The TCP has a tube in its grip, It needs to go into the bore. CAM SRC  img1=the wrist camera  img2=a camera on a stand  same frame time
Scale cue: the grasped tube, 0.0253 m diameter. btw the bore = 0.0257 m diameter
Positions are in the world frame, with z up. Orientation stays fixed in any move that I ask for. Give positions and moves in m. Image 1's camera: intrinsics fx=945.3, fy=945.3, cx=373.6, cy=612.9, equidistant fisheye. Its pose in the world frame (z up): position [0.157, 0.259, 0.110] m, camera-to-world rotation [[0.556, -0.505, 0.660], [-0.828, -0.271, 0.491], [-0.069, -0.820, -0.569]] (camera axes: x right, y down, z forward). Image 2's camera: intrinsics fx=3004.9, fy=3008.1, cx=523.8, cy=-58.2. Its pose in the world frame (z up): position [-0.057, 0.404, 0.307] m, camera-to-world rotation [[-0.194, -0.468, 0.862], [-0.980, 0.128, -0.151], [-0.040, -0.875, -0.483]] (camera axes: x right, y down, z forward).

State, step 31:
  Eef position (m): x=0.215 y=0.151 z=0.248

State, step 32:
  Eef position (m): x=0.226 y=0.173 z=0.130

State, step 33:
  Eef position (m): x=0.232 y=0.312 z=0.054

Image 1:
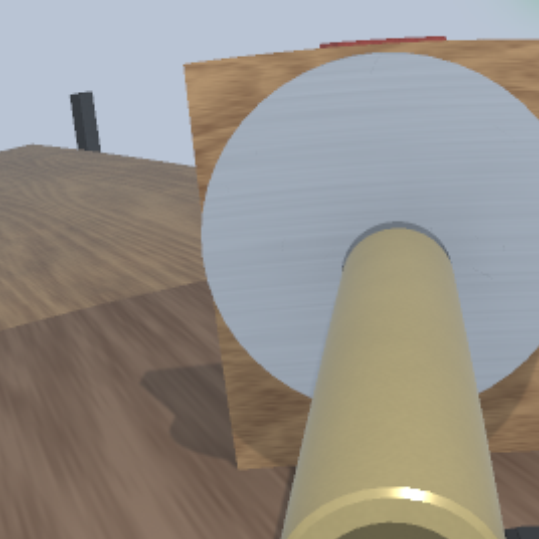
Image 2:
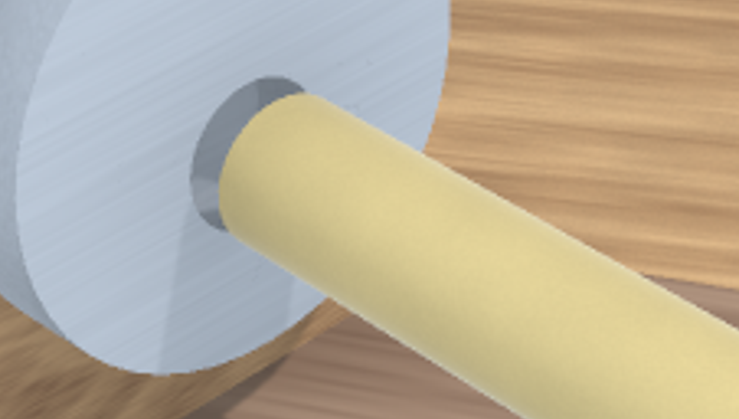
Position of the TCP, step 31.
x=0.215 y=0.151 z=0.248
